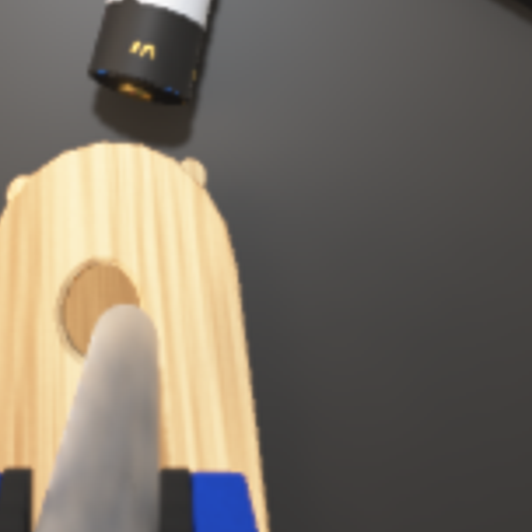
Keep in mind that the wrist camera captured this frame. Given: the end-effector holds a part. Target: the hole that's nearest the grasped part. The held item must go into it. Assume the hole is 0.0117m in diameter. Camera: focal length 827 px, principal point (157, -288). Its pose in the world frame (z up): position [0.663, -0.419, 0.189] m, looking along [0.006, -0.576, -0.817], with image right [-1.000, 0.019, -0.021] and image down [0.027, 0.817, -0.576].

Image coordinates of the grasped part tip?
(125, 345)

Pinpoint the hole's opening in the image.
(100, 311)

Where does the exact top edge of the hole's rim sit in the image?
(101, 263)

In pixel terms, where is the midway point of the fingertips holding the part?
(97, 509)

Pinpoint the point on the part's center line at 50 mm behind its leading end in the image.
(102, 504)

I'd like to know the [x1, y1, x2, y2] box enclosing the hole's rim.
[60, 263, 140, 361]

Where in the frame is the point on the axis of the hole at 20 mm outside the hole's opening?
(88, 313)

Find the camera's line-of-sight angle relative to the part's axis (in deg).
11.7 degrees

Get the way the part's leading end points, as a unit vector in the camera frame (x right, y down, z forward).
[0.00, 0.44, 0.90]

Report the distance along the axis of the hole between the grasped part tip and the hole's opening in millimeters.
Unclear from nearly end-on: about 1 to 18 mm. A look from the side would help.

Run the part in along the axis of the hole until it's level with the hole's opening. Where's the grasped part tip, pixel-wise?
(129, 341)

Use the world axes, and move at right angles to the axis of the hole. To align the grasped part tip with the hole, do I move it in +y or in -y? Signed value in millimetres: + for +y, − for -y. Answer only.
-4

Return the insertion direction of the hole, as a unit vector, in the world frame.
[0.00, 0.00, -1.00]

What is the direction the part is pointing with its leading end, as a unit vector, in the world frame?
[0.02, -0.16, -0.99]

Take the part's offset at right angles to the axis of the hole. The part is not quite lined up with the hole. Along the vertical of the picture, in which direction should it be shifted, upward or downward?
Upward

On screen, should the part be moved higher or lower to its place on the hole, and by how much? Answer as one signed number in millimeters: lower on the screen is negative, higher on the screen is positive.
+4 mm

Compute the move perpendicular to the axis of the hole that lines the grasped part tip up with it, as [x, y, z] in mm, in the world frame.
[4.2, -3.6, 0.0]

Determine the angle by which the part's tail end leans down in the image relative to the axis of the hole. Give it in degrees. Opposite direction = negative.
9.3

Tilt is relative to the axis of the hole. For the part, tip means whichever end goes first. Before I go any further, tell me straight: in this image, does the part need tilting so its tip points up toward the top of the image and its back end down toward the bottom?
No

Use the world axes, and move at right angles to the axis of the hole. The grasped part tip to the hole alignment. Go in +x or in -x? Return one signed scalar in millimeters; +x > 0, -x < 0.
4

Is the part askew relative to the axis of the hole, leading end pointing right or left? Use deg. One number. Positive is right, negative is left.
-1.2
